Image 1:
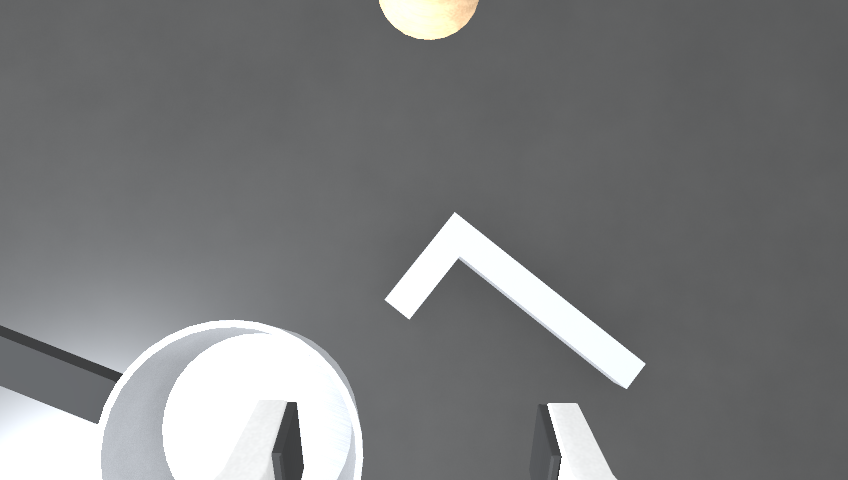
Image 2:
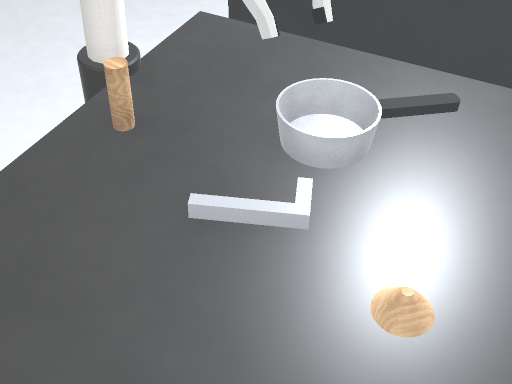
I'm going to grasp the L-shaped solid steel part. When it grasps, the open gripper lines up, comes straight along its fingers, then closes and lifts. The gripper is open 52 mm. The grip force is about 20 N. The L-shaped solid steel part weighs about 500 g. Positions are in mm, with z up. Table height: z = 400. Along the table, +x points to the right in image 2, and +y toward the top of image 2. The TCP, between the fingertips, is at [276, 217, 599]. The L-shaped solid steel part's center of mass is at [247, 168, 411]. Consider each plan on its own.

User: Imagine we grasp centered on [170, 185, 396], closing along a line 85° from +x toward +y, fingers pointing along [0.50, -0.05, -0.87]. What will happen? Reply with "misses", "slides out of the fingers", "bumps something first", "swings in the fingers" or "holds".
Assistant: bumps something first

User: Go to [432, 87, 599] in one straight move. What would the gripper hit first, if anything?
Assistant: Nothing

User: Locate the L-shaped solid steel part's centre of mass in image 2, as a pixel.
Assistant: [263, 207]

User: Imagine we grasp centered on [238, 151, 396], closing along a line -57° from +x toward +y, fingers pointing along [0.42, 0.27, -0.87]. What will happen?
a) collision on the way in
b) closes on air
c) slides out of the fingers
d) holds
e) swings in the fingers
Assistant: a

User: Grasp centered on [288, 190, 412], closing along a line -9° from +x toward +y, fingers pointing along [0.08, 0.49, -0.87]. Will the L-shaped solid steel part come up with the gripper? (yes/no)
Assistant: yes

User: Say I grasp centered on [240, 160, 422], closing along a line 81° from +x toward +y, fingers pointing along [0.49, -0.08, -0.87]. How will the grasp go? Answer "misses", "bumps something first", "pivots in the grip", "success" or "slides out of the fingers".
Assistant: success

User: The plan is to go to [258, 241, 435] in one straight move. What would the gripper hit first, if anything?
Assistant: The pan

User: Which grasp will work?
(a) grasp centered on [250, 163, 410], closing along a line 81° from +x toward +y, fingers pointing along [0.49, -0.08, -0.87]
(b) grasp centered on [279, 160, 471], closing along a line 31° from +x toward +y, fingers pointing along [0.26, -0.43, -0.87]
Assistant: (a)

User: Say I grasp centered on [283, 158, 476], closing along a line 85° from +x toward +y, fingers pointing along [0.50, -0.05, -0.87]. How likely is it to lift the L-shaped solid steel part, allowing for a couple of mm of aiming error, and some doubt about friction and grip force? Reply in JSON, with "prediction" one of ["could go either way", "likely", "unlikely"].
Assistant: {"prediction": "unlikely"}

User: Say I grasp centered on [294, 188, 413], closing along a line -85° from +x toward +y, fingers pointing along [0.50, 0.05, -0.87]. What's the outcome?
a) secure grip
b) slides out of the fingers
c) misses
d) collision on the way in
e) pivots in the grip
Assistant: d
